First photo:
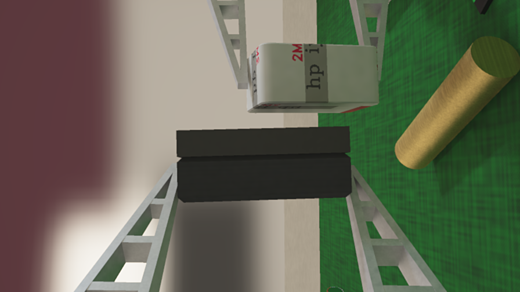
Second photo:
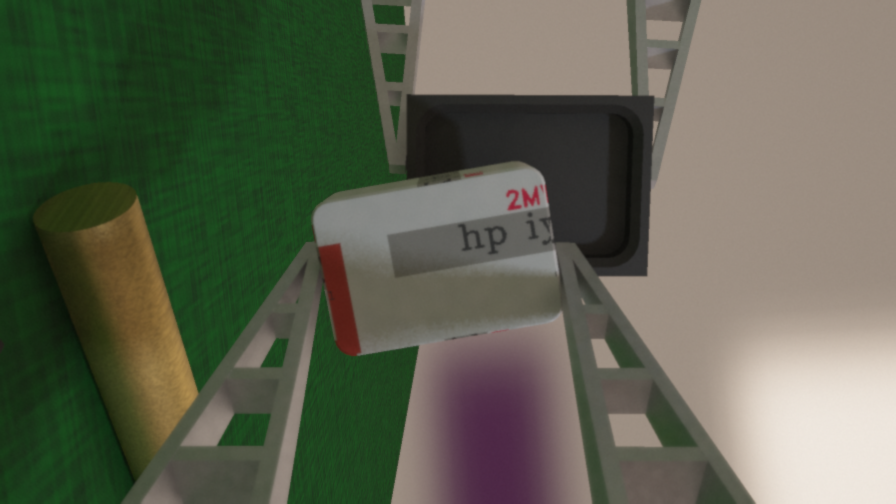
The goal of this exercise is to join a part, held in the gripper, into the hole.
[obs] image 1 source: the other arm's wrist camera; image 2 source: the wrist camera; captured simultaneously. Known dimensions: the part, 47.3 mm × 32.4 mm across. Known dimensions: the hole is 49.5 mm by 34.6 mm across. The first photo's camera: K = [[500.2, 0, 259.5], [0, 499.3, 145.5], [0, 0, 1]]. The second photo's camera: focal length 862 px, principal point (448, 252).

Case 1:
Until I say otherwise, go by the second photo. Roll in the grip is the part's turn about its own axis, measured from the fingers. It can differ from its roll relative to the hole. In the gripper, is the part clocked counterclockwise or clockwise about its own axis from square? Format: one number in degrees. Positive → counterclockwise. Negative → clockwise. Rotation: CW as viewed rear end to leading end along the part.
10

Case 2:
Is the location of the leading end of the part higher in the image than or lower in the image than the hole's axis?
Lower

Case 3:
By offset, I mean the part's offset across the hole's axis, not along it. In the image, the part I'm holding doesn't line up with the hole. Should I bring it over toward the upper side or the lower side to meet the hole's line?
upper

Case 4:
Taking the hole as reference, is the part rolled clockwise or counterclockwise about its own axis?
Counterclockwise

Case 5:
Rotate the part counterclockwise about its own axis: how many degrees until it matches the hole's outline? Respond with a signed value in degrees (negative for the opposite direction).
-10

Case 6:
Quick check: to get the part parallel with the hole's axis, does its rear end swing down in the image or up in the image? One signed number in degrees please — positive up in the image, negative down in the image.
0

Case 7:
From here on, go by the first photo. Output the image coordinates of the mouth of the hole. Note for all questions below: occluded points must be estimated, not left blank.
(260, 133)

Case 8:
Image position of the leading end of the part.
(310, 108)

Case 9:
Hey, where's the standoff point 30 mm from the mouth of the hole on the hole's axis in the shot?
(258, 54)

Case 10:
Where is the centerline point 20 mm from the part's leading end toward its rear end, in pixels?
(309, 59)

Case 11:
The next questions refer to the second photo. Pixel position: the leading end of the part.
(438, 246)

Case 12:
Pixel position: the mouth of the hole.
(528, 186)

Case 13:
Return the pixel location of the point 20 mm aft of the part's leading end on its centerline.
(438, 261)

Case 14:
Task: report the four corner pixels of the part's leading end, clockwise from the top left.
(325, 196), (528, 161), (549, 296), (351, 330)

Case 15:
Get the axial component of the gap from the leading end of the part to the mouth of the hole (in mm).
10.4 mm

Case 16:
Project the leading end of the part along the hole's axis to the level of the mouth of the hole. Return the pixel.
(438, 240)

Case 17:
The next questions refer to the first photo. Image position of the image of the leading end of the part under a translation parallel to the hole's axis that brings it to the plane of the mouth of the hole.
(311, 134)
